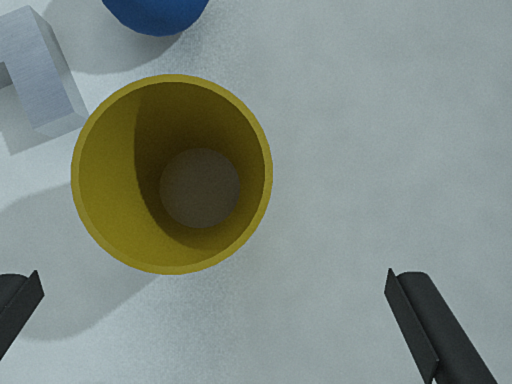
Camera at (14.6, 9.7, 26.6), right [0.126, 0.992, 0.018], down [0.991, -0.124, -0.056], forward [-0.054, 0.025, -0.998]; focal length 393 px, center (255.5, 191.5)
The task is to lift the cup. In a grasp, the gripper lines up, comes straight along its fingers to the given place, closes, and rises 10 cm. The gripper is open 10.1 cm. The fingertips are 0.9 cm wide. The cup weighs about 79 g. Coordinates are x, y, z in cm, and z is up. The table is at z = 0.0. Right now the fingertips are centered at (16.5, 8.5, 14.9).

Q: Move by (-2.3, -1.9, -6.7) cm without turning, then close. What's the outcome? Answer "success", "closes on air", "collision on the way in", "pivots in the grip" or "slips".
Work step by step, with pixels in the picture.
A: Open fingertips: (71, 212) and (289, 212)
Their height above the table: 8.3 cm
Way in: clear.
The fingers overlap it by 2.0 cm from their tips.
Width at the pads: 7.7 cm
Once gripped, the pads press on it about 20° from head-on.
Weight: about 79 g
Center of mass: (190, 182)
The pads can hold that.
Answer: success
